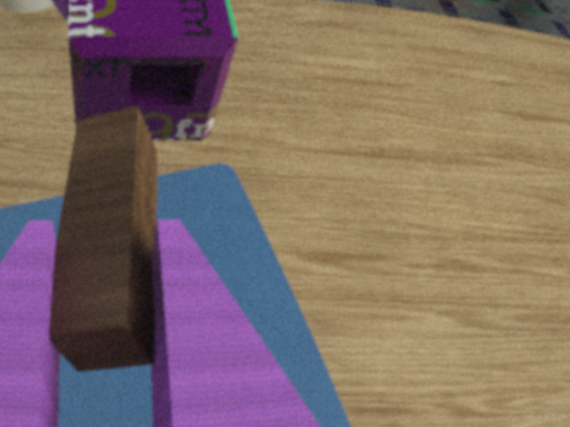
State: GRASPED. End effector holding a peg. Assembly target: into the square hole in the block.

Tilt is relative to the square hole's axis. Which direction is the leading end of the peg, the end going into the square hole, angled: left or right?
right
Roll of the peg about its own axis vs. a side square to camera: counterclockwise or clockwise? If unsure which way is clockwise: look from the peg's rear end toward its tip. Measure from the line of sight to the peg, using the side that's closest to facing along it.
Counterclockwise
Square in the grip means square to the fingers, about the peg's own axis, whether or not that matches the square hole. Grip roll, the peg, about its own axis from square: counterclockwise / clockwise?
Counterclockwise
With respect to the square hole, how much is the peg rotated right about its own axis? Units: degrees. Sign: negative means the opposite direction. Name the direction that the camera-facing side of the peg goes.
-22
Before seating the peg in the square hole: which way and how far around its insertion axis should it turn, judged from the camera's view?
clockwise 22°
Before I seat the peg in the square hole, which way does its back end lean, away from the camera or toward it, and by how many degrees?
Toward the camera, by 18 degrees.
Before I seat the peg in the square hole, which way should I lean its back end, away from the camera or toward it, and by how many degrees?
Away from the camera, by 18 degrees.
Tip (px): [118, 136]
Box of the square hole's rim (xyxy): [129, 64, 201, 105]
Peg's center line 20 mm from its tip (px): [110, 230]
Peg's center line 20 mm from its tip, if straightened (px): [122, 252]
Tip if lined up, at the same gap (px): [168, 134]
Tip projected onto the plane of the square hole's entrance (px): [116, 87]
